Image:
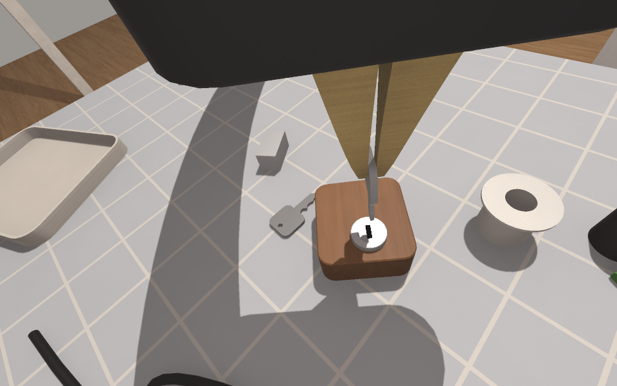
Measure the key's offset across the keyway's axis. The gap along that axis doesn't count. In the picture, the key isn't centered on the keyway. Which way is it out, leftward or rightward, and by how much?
Rightward, 1.6 mm

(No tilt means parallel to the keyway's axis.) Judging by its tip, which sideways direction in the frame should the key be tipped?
Left

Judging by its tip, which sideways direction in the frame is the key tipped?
Right

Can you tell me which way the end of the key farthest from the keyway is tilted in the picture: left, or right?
Left

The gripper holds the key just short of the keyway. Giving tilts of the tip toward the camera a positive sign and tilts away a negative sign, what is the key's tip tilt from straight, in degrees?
+8°

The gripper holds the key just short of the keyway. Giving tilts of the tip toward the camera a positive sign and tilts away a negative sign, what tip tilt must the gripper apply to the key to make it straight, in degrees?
-8°
